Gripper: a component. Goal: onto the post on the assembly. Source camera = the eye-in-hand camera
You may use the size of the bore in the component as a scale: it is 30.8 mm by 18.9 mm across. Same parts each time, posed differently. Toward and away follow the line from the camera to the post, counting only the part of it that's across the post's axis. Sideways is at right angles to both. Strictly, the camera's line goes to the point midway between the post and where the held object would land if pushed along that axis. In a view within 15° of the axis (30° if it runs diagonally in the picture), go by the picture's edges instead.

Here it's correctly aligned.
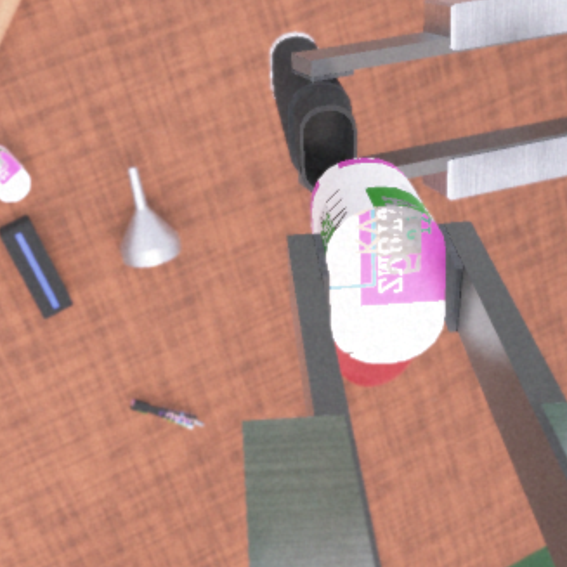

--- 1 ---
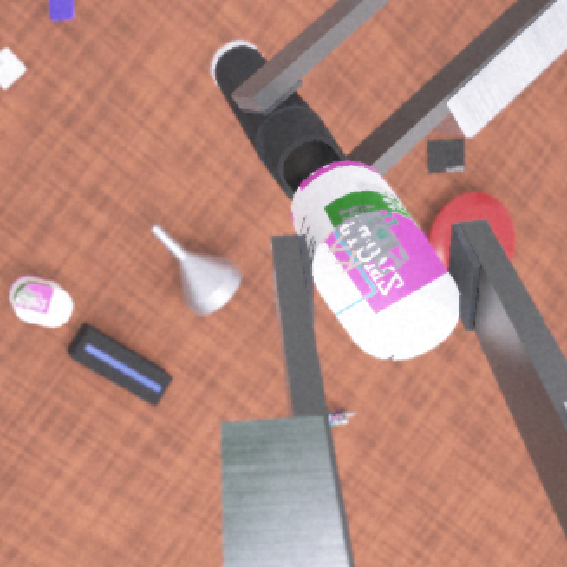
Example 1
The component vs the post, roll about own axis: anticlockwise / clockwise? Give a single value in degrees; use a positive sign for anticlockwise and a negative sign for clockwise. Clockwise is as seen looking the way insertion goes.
-1
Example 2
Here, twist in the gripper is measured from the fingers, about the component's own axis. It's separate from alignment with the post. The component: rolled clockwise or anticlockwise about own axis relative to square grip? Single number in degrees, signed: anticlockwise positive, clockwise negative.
29
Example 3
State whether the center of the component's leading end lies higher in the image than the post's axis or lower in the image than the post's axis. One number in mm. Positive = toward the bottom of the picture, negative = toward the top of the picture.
0.2

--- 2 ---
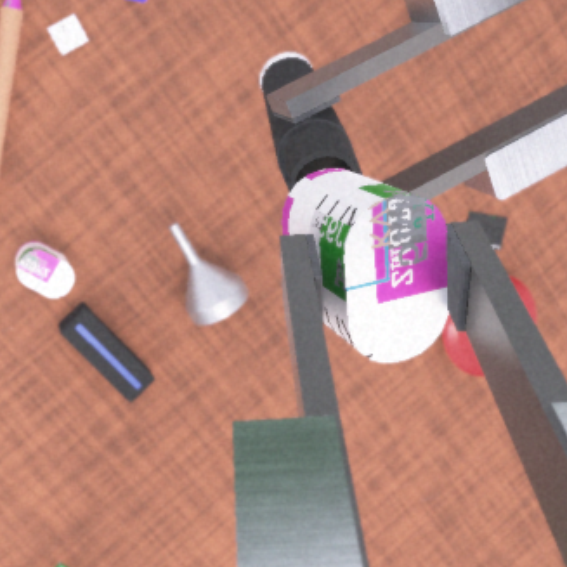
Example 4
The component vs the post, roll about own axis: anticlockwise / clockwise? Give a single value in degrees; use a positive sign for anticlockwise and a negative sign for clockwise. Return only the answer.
-18
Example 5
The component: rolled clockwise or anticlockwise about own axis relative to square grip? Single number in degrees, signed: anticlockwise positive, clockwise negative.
1
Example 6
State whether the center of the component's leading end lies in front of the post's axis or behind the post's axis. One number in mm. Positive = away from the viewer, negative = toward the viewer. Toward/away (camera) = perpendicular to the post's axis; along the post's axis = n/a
0.5
